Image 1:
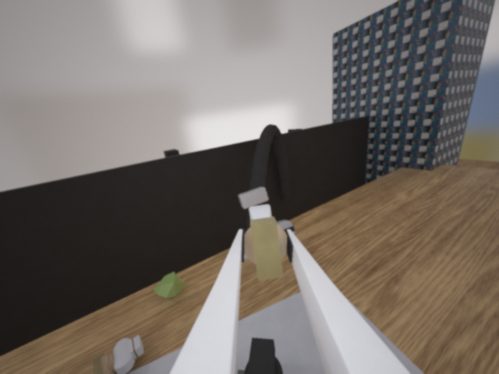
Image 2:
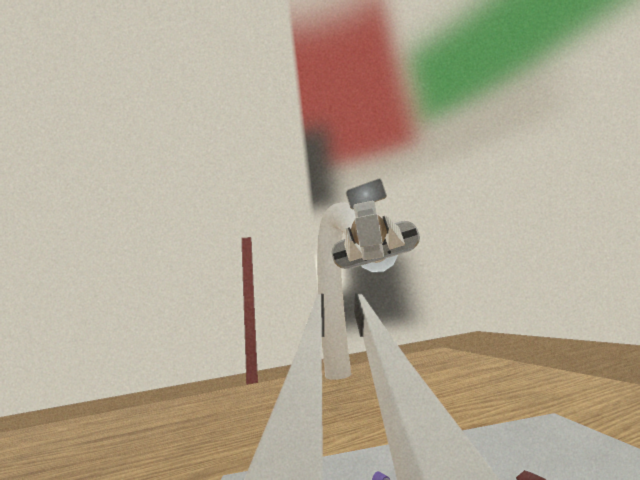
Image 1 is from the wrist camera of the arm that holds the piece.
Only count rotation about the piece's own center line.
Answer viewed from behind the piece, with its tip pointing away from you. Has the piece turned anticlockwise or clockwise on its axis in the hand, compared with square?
anticlockwise
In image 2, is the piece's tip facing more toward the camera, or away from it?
toward
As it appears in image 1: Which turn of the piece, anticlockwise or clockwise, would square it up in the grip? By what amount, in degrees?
clockwise, 8°
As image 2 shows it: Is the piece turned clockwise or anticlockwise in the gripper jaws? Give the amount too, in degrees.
clockwise, 8°
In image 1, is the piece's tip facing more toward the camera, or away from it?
away
